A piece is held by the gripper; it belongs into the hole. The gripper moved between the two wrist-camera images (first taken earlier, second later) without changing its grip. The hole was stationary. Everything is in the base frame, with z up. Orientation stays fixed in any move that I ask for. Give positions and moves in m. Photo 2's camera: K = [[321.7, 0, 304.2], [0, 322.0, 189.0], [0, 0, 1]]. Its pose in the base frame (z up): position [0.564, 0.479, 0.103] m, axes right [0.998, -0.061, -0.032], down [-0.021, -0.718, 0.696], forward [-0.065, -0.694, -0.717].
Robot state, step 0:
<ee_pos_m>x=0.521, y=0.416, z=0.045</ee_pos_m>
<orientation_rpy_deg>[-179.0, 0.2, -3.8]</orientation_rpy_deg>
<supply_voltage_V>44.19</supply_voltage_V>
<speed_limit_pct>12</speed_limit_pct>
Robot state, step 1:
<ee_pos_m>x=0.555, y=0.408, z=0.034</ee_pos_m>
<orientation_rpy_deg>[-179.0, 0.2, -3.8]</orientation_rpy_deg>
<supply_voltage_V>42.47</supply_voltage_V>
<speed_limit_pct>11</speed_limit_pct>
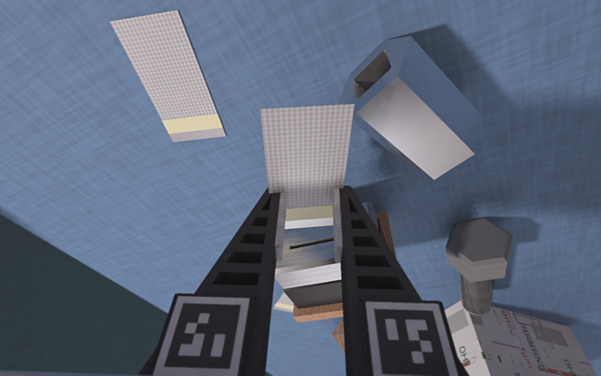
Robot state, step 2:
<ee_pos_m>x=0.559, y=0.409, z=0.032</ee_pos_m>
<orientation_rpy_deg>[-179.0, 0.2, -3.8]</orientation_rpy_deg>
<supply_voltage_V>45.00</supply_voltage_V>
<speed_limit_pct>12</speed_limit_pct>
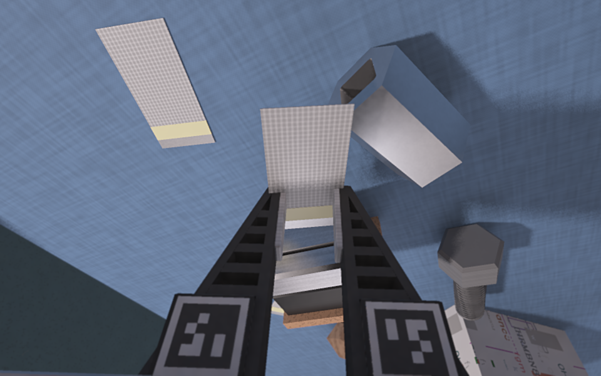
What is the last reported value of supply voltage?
45.00 V
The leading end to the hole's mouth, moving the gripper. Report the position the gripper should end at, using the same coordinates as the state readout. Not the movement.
x=0.559, y=0.395, z=0.031
